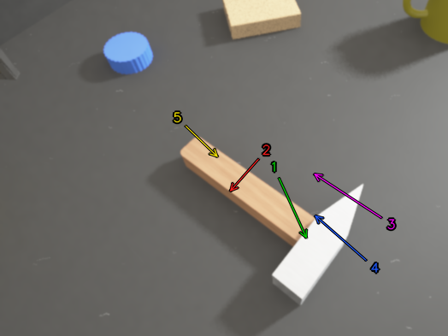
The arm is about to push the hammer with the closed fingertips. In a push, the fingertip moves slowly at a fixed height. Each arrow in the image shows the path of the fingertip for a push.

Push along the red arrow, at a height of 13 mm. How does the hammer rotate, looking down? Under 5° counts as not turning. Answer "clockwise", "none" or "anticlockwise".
anticlockwise
